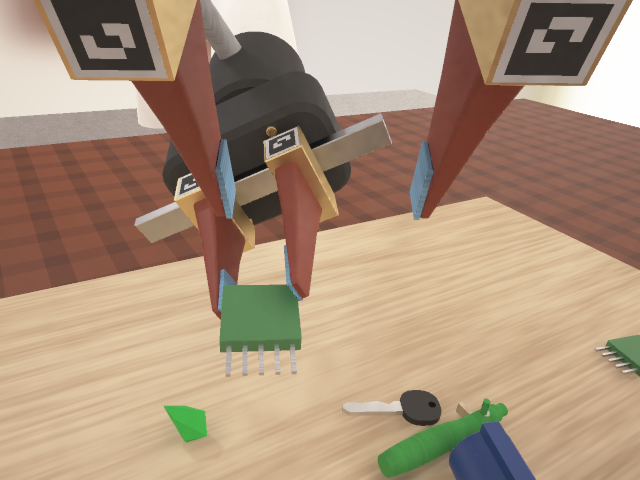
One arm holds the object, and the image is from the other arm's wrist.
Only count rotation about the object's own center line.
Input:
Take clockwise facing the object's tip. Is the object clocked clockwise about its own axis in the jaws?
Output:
Yes

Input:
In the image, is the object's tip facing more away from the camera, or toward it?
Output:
Toward

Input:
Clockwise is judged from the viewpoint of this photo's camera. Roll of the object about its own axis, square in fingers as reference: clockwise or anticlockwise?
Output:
Clockwise

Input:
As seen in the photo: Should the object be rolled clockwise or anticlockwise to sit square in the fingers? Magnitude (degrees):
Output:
28.3° anticlockwise
